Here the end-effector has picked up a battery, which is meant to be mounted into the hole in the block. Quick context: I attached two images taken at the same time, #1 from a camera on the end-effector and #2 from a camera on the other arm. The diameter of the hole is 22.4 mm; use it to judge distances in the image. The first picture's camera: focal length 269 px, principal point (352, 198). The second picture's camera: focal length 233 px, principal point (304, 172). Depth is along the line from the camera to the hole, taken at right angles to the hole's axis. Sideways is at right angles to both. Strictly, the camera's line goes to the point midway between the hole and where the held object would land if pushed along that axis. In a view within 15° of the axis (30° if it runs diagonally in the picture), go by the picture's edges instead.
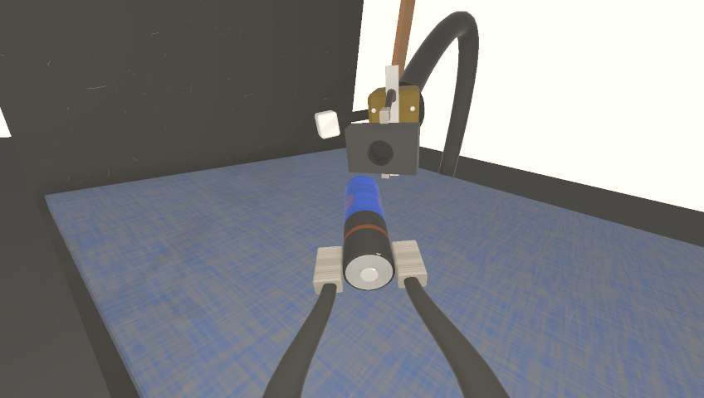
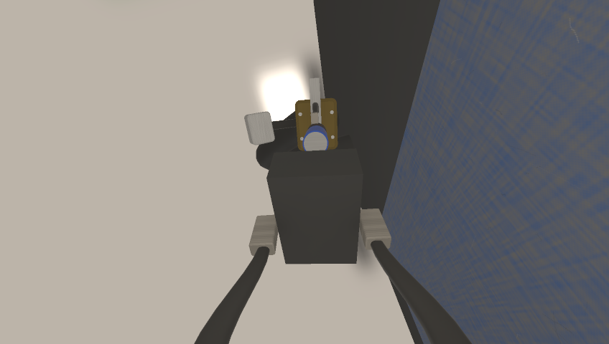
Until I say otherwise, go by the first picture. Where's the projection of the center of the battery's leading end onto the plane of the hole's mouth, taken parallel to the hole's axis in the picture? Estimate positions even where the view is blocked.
(384, 150)
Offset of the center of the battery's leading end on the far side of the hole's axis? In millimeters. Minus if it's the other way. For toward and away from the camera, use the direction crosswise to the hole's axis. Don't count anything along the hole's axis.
-4
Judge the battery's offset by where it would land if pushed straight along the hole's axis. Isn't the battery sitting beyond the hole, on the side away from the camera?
No
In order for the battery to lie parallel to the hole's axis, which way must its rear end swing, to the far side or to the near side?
Far side
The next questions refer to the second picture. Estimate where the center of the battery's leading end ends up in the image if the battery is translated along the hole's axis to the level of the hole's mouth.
(314, 201)
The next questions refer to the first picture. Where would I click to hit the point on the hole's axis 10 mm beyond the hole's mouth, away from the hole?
(377, 157)
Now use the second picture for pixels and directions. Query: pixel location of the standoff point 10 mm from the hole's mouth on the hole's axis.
(318, 185)
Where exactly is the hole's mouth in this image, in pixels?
(318, 196)
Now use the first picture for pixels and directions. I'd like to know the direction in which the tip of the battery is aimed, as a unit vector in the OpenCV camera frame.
[-0.01, -0.50, 0.87]
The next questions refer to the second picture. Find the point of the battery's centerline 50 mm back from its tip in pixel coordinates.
(316, 135)
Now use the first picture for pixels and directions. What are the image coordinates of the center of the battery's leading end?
(361, 190)
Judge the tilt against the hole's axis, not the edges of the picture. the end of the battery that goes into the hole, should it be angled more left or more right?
right
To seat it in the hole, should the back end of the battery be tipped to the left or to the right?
left
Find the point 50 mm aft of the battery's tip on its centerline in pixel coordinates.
(366, 241)
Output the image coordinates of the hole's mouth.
(380, 153)
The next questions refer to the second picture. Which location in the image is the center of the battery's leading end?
(315, 143)
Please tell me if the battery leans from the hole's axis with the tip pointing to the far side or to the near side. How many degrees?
Near side, 18°
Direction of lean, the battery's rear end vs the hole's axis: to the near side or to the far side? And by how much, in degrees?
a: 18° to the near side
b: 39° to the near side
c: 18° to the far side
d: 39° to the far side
c
